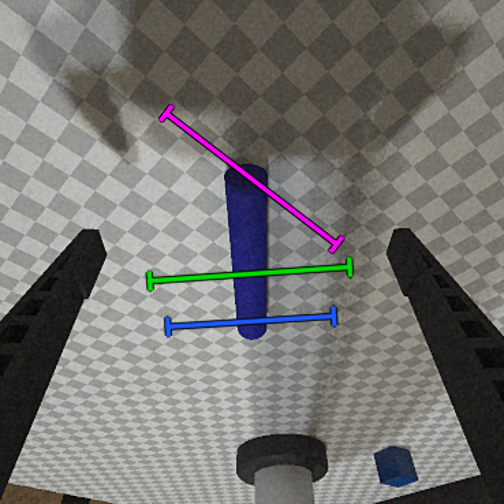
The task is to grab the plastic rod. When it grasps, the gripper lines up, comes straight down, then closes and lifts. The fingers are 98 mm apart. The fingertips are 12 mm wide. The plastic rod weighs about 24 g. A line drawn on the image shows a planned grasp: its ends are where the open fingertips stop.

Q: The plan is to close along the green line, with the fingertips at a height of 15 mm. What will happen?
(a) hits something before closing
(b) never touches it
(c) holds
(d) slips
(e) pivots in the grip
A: d
